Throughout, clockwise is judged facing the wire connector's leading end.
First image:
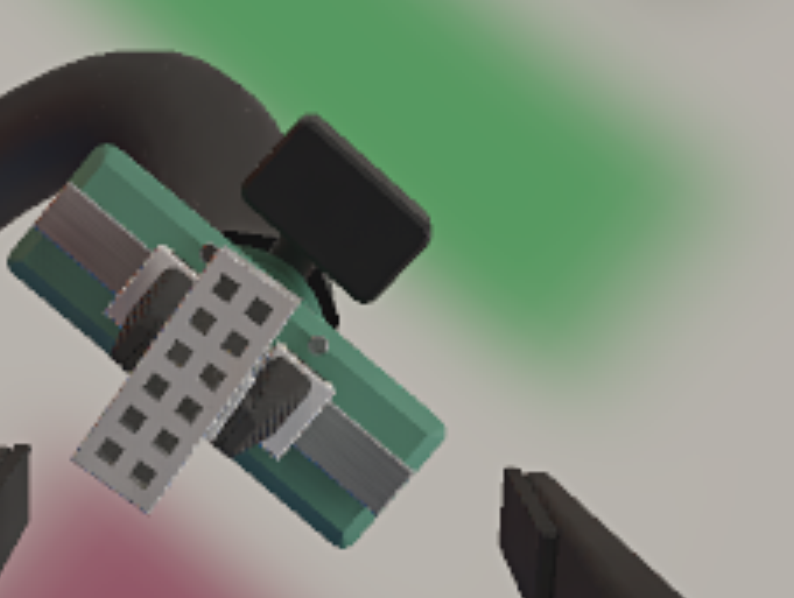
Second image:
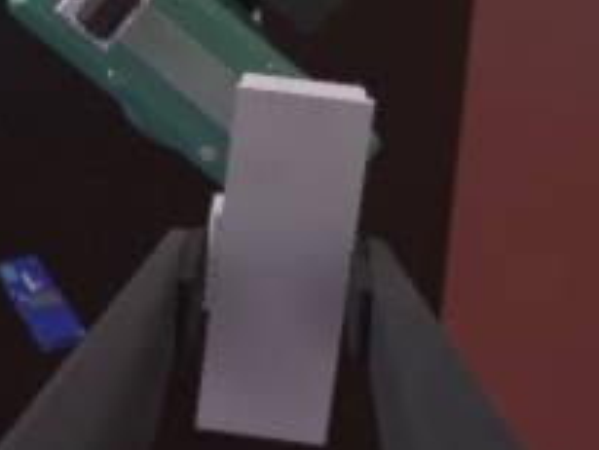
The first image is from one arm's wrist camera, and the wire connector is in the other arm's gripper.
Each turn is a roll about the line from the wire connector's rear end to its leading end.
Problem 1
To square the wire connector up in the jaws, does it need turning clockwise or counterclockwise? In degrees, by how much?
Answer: 5 degrees clockwise
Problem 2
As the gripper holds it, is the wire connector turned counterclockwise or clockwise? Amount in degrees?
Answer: 5 degrees counterclockwise
